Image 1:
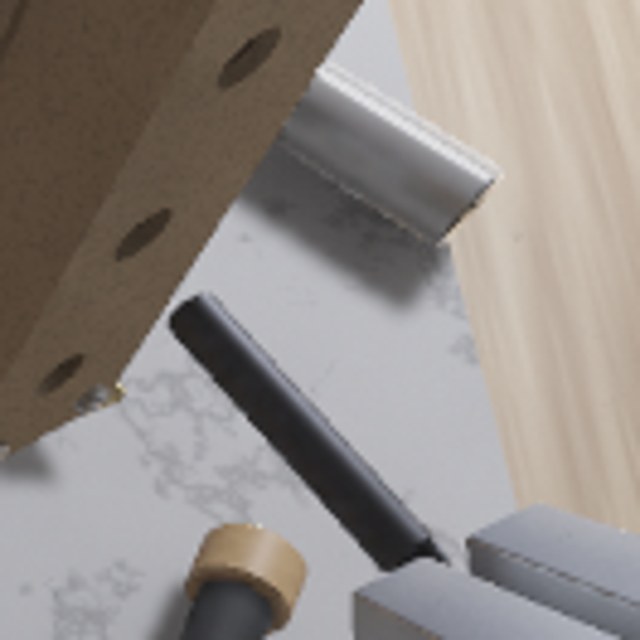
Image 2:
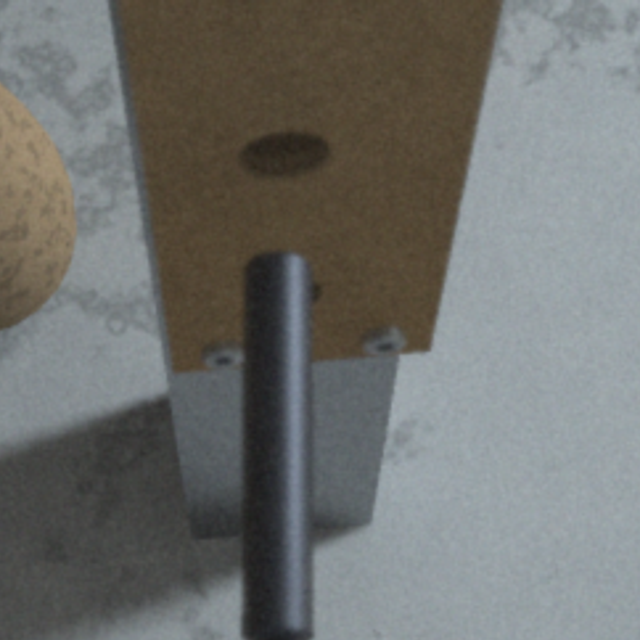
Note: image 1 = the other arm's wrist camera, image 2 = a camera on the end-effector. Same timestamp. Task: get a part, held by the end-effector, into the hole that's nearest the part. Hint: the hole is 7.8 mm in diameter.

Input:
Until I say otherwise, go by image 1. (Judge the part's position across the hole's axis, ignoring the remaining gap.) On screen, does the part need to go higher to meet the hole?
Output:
Yes

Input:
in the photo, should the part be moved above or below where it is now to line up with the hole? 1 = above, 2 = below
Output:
1

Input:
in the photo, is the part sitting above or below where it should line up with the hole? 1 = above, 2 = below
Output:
2

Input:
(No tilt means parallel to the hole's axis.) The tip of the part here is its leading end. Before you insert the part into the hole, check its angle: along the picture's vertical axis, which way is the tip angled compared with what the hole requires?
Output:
Up

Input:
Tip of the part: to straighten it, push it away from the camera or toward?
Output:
Toward

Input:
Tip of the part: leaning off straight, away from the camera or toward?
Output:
Away
